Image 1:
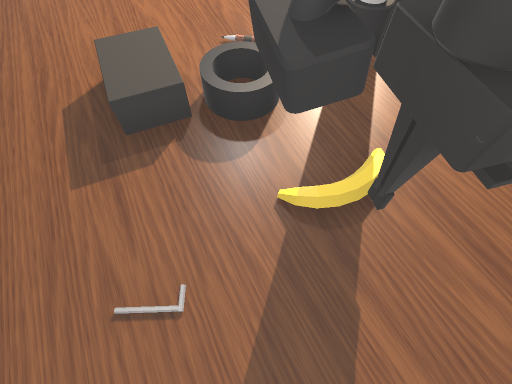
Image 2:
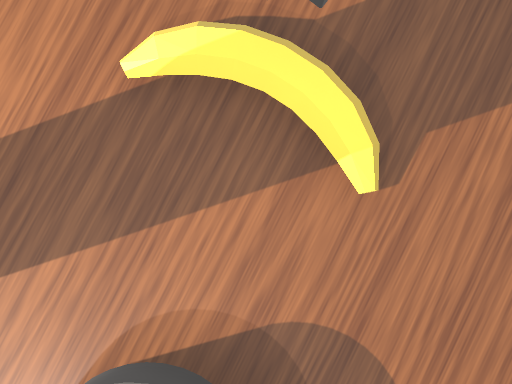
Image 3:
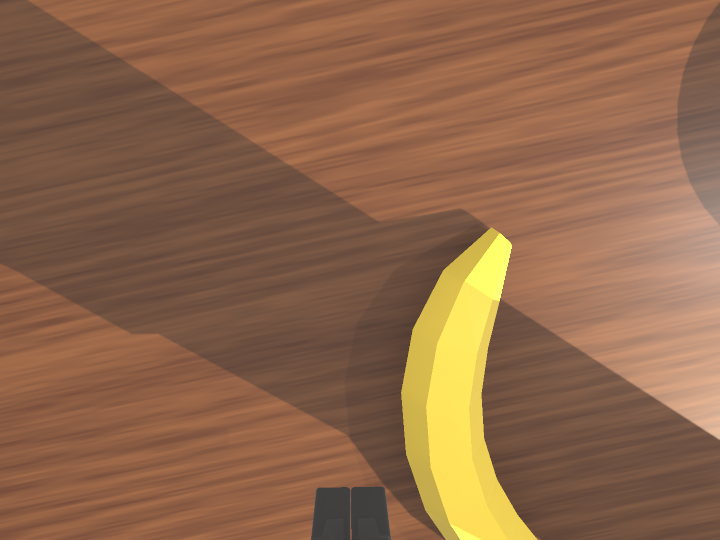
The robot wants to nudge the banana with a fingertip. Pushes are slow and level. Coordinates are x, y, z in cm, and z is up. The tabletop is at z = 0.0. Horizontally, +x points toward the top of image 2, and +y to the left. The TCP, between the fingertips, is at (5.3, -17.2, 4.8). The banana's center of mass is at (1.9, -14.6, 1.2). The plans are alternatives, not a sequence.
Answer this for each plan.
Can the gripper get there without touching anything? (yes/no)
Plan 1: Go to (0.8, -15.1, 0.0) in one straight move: no
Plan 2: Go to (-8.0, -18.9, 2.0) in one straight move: yes
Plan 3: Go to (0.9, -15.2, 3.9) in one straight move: yes
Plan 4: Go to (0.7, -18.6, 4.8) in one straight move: yes
